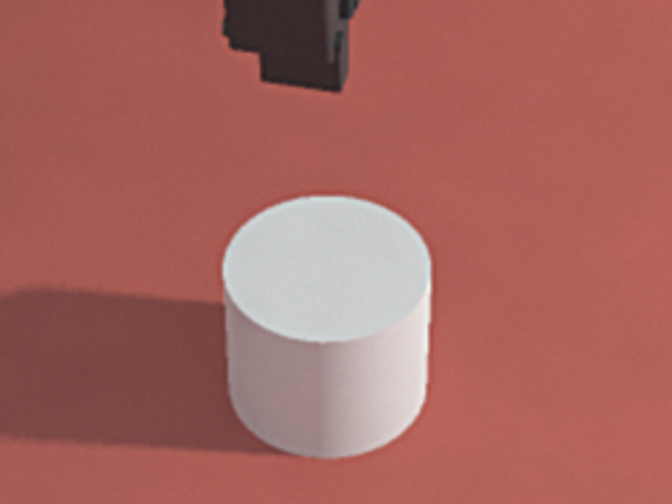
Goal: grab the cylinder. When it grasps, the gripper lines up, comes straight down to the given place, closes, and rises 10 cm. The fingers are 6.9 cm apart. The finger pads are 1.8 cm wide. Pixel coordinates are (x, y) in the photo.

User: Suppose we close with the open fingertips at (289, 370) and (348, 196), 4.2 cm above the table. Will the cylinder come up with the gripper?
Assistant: Yes
